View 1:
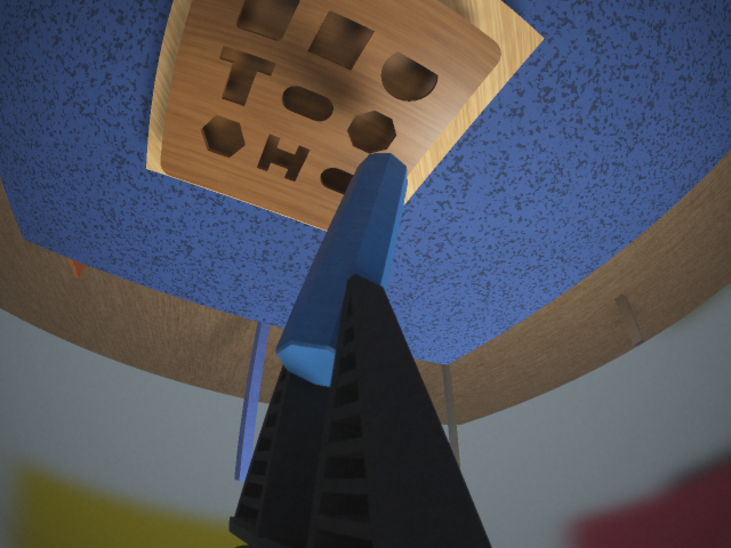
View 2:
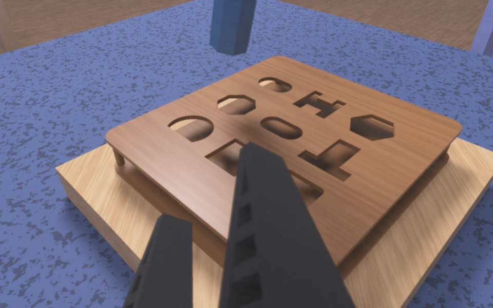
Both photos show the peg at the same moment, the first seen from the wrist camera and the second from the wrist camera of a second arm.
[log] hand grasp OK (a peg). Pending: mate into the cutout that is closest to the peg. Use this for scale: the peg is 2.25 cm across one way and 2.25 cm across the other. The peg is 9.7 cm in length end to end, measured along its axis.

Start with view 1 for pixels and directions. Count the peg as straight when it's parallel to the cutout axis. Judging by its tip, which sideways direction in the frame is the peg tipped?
Right
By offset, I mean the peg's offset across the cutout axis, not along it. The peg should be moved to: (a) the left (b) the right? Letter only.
a
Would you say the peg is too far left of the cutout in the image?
No
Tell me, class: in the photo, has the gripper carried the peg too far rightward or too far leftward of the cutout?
It has carried it too far rightward.
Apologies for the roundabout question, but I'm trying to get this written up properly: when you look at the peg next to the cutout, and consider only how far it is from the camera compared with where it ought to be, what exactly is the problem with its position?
It's too far from the camera
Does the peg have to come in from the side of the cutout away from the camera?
Yes
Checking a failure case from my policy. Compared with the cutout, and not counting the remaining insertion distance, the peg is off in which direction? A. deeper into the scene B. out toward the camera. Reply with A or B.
A
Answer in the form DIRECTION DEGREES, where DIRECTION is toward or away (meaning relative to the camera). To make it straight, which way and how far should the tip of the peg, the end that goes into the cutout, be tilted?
toward 6
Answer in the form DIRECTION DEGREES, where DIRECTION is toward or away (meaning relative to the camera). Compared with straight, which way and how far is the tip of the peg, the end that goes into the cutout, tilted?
away 6
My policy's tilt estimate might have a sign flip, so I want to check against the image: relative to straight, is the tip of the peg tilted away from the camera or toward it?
The tip is tilted away from the camera.
